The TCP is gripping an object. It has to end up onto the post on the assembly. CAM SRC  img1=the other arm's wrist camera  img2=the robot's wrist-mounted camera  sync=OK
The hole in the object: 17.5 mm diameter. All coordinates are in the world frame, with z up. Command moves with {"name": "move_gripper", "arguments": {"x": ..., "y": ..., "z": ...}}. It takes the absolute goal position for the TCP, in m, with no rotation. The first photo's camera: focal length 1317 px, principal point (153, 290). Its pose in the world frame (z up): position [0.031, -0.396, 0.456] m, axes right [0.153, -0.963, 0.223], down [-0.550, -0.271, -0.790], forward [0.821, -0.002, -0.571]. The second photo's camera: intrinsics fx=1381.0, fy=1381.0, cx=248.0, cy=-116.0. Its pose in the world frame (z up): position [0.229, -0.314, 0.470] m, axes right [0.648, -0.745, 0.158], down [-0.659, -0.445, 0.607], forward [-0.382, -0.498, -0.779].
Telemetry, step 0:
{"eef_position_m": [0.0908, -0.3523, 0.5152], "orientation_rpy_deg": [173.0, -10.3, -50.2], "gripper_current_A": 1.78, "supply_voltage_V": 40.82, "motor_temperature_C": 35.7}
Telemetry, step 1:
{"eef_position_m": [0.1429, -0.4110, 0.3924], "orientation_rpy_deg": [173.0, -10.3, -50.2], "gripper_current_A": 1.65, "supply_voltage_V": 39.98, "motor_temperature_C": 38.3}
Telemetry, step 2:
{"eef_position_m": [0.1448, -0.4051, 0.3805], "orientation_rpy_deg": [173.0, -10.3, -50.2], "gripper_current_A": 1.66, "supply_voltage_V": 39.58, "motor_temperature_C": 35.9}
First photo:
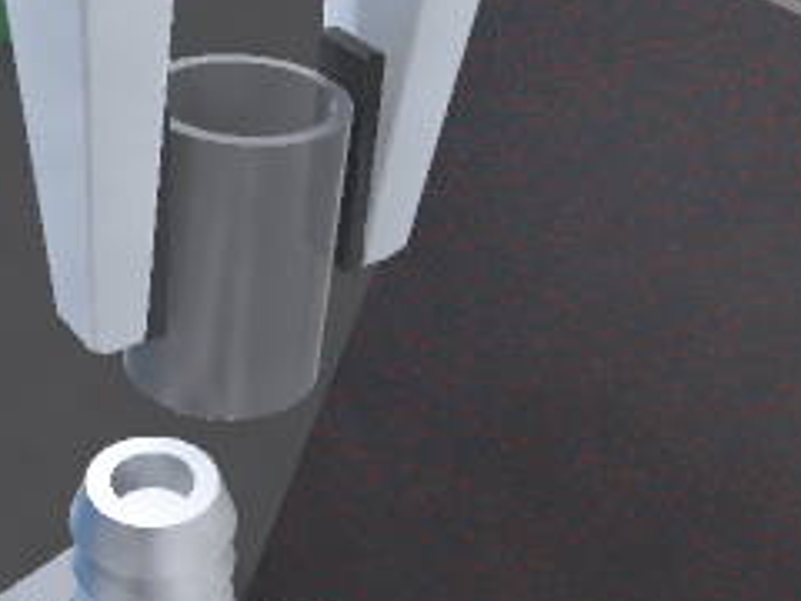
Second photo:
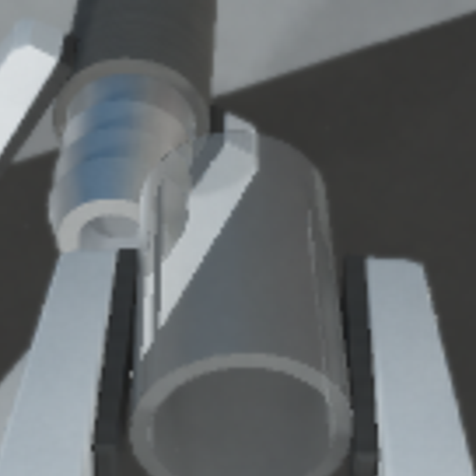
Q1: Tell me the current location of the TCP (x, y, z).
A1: [0.1448, -0.4051, 0.3805]
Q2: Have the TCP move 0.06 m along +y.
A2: {"name": "move_gripper", "arguments": {"x": 0.1448, "y": -0.3451, "z": 0.3805}}
